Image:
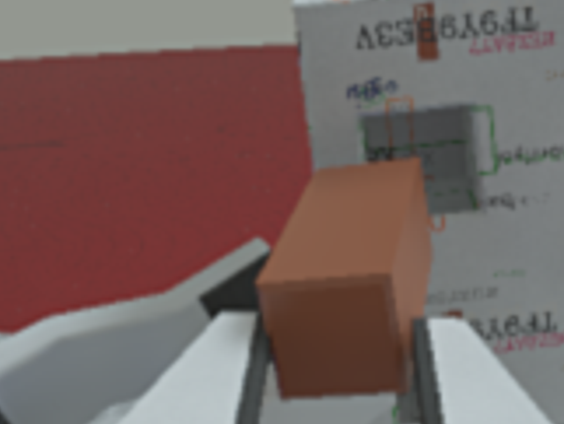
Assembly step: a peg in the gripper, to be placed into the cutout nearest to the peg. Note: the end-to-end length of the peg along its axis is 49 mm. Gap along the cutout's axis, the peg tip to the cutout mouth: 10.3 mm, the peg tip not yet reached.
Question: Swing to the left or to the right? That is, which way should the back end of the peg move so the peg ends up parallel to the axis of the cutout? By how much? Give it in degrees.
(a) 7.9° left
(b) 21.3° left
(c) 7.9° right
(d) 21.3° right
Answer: c
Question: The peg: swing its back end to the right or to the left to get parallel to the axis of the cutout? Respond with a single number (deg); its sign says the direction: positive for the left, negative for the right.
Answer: -7.9
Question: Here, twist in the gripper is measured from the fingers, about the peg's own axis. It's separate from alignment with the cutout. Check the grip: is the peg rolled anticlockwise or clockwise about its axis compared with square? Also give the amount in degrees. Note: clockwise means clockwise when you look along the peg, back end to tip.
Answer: 10.3° anticlockwise
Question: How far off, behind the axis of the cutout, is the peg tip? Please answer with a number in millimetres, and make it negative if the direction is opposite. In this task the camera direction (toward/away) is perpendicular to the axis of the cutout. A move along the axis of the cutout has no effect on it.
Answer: 3.4
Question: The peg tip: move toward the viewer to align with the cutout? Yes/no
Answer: yes
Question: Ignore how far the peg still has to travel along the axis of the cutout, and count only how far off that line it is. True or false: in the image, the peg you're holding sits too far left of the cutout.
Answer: True
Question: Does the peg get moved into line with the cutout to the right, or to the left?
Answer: right
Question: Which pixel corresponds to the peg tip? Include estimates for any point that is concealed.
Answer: [376, 209]
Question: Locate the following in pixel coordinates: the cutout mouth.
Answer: [421, 166]
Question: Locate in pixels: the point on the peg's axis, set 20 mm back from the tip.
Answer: [361, 256]
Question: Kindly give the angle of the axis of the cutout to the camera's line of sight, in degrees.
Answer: 17.2
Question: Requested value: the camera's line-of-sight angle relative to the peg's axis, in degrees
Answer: 21.8
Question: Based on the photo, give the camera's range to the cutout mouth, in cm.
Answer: 18.9 cm
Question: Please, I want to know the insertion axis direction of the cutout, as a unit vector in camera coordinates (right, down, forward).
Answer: [0.01, -0.28, 0.96]
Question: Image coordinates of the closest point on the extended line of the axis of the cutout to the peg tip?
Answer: [424, 183]
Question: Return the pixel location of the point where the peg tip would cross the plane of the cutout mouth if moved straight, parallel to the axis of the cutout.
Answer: [375, 190]
